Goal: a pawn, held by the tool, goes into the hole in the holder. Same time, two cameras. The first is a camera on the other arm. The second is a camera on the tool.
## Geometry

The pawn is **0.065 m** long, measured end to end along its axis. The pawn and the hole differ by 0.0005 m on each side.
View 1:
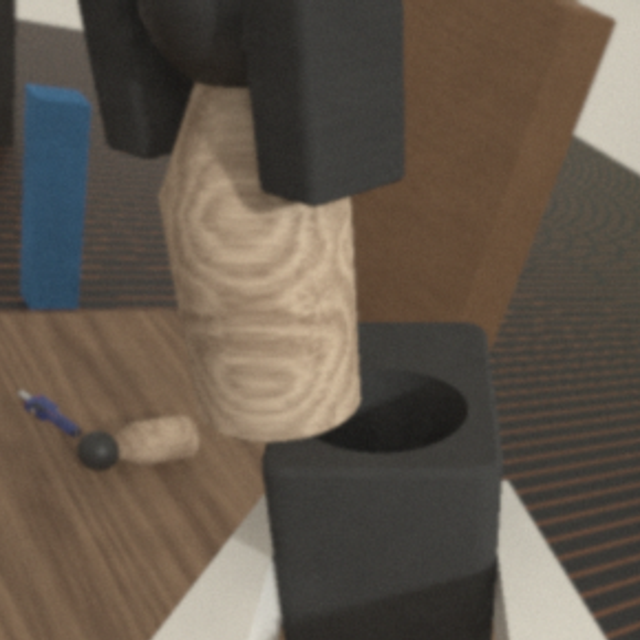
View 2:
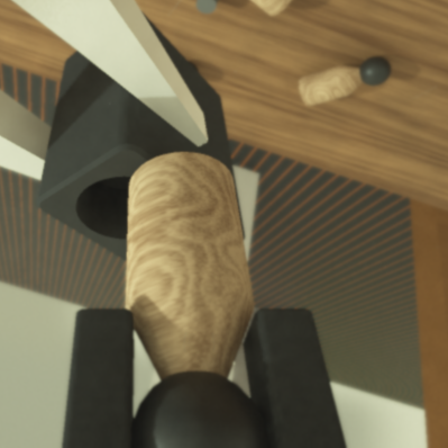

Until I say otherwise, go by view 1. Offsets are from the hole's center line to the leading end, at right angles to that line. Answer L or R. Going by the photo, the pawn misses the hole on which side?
L

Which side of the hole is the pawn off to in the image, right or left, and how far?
Left, 15.5 mm

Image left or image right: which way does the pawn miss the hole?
Image left

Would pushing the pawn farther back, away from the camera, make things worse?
Yes

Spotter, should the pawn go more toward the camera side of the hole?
Yes

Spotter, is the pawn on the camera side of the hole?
No
